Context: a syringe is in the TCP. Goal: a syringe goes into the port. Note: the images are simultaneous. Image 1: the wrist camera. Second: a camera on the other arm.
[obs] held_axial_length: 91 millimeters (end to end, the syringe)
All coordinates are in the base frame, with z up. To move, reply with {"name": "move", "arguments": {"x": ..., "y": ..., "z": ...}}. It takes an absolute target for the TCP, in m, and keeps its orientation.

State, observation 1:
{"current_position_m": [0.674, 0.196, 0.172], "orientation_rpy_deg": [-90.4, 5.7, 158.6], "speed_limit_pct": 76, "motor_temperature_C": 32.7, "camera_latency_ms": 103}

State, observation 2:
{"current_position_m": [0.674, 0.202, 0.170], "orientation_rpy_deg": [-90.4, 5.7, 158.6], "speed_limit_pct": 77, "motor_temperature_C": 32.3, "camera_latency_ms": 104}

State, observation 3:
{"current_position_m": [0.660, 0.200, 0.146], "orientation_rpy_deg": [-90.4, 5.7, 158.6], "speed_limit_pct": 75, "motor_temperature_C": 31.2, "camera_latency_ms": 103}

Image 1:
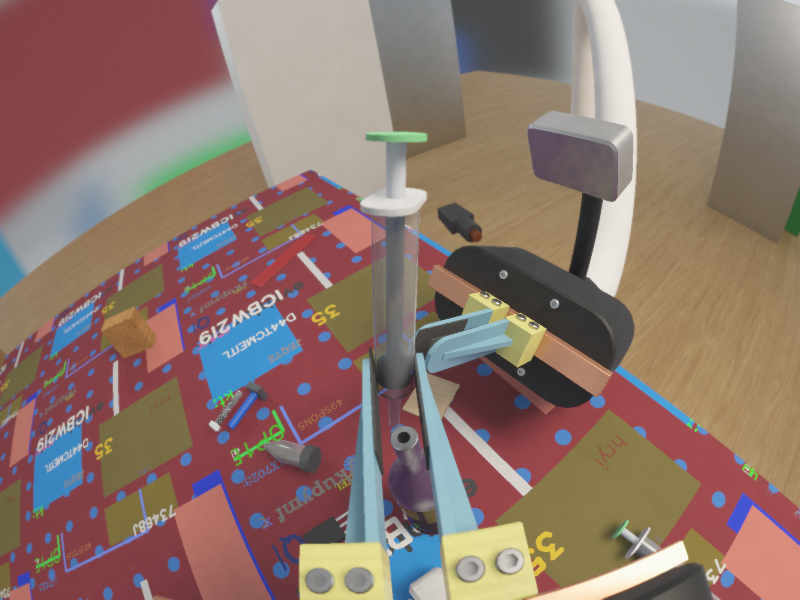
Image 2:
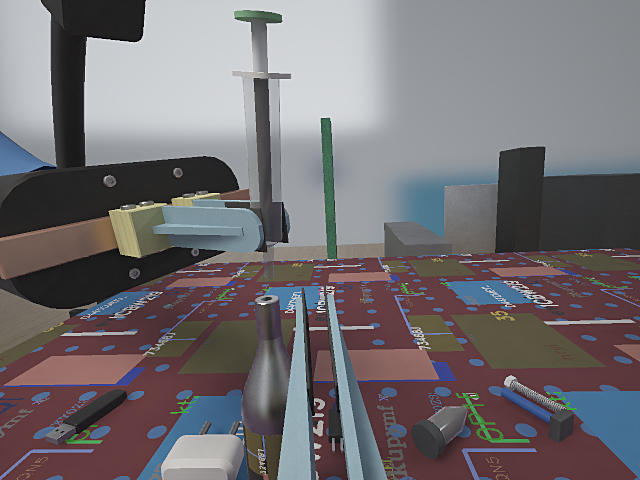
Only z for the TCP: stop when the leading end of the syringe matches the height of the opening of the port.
{"name": "move", "arguments": {"x": 0.660, "y": 0.200, "z": 0.137}}
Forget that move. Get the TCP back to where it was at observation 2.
{"name": "move", "arguments": {"x": 0.674, "y": 0.202, "z": 0.170}}
